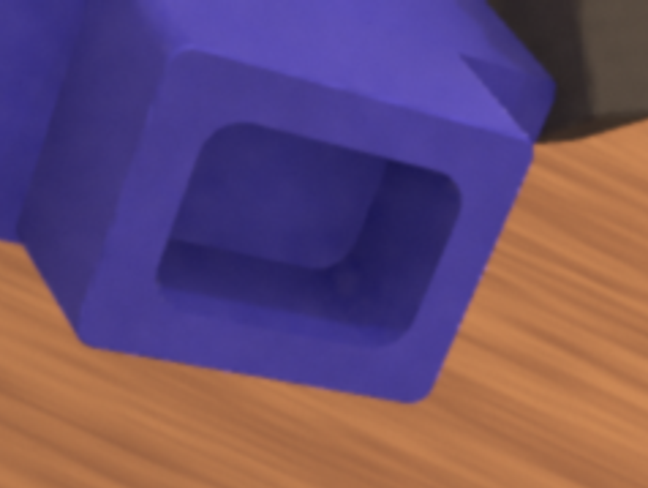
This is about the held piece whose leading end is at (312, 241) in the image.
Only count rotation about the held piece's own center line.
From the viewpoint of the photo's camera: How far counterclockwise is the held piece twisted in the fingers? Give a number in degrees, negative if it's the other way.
-19

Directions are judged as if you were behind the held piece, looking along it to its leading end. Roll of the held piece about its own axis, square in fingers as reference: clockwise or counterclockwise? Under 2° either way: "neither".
Counterclockwise

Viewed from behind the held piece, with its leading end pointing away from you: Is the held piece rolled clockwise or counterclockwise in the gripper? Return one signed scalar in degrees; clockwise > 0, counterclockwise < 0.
-19

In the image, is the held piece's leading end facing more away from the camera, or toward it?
Toward

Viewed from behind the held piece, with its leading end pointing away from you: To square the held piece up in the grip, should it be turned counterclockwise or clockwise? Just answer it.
Clockwise
